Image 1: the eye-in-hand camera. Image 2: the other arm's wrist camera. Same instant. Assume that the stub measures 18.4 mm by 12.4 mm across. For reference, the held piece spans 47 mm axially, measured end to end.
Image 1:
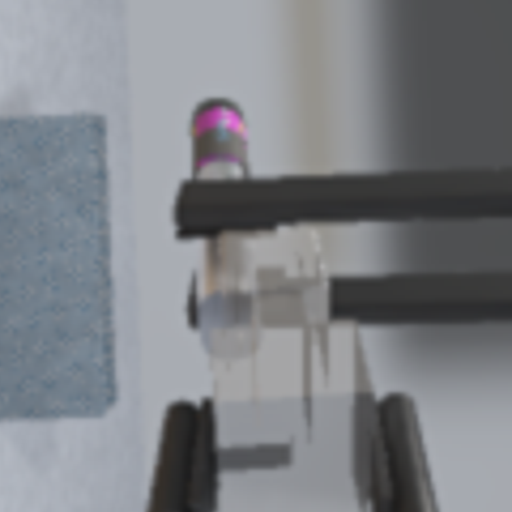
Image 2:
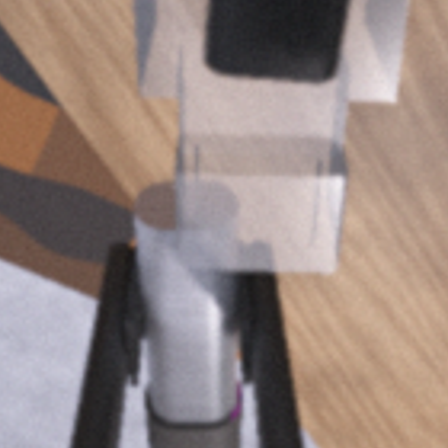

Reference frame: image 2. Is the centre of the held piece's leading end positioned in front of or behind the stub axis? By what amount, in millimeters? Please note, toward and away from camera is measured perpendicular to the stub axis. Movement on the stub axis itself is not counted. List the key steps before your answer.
Image 2: leading end at [256, 228], stub at [186, 204]
Image 1: leading end at [269, 282], stub at [230, 325]
Let g be the gap along the axis, d the offset away from image 2's camera, and s the offset to the right in image 2
s ≈ 11.6 mm
In image 2 it looks -4.2 mm out along the axis: 0.74 g + 0.67 d - 0.04 s = -4.2
In image 1 it looks 7.9 mm across the axis (right is positive): -1.0 d - 0.02 s = 7.9
Solving: g = 2.3 mm, d = -8.1 mm
Final answer: 8.1 mm in front
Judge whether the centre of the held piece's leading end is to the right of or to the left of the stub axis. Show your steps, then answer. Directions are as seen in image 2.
Leading end at [256, 228], stub at [186, 204]
Gap along the axis ≈ 2.4 mm
Pushed straight on, it lands at [255, 239]
Its miss has a component of 69.1 px to the right
Scale that way ≈ 5.98 px/mm
Offset = 69.1 / 5.98 = 11.6 mm
Final answer: right
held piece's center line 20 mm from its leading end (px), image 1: [278, 352]
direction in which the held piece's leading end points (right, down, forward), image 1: [-0.06, -0.44, 0.89]
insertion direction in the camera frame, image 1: [-0.07, -0.45, 0.89]
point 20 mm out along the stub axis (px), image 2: [183, 108]
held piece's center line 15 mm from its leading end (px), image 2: [258, 153]
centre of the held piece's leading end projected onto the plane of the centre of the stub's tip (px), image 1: [268, 274]
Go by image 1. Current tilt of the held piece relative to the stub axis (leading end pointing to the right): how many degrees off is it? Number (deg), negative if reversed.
0
